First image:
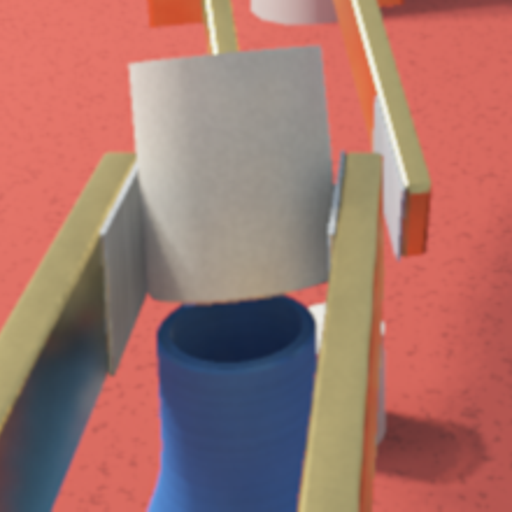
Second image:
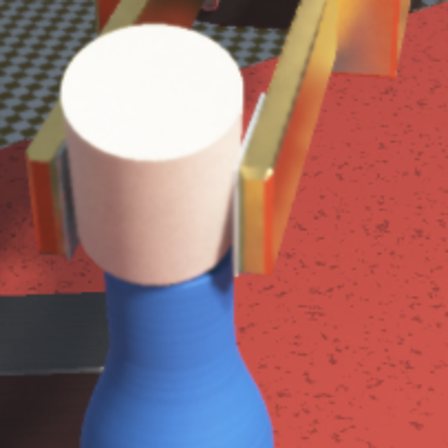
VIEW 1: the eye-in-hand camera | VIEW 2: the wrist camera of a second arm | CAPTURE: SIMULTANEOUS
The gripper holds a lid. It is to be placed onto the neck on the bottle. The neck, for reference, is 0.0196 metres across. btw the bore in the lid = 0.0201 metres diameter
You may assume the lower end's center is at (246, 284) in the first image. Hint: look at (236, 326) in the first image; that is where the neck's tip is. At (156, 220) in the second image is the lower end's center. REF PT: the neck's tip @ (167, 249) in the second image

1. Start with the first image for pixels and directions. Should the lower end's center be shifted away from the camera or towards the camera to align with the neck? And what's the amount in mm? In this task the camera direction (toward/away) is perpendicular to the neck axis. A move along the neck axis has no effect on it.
towards, 0.4 mm
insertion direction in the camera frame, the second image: [0.03, 0.80, 0.59]
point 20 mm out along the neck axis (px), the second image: (162, 131)
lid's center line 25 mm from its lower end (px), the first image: (228, 79)
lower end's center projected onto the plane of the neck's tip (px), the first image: (248, 323)
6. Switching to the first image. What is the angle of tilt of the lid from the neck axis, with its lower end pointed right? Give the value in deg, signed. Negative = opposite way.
+3
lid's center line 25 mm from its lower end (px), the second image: (152, 105)
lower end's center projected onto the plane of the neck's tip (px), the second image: (158, 250)
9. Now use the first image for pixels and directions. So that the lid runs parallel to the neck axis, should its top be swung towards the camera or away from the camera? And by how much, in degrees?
towards, 20°
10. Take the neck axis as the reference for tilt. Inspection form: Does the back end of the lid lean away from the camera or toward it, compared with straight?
The back end leans 20° away from the camera.
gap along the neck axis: 5.3 mm
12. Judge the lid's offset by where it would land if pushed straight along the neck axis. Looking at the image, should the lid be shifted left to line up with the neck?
Yes
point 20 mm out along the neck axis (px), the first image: (231, 175)
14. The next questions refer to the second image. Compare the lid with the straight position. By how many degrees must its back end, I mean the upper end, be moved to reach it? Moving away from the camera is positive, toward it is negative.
+20°
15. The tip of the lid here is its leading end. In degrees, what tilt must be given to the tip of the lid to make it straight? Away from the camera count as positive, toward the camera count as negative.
-20°
